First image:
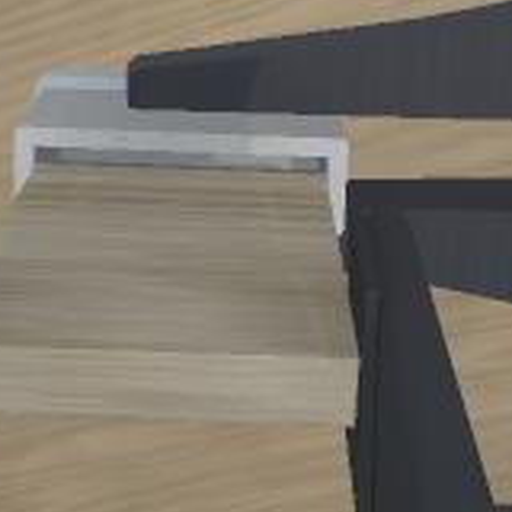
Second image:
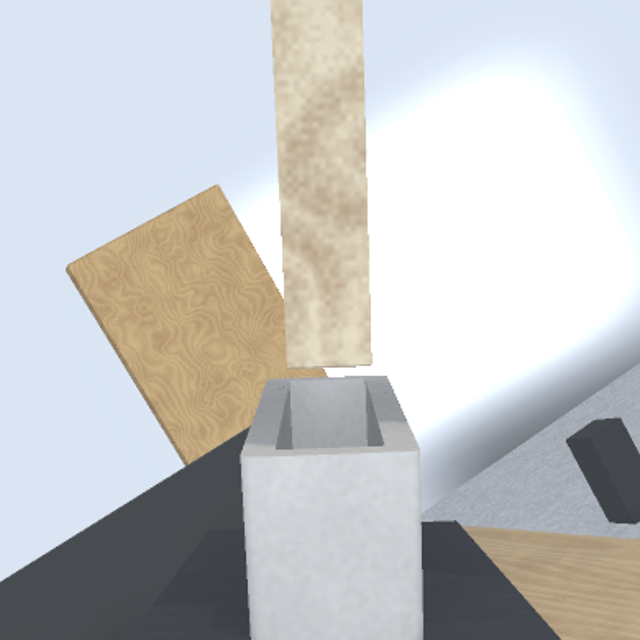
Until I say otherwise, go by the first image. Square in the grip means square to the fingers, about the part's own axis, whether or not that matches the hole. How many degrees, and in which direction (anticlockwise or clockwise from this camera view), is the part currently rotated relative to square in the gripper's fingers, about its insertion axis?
2°, clockwise
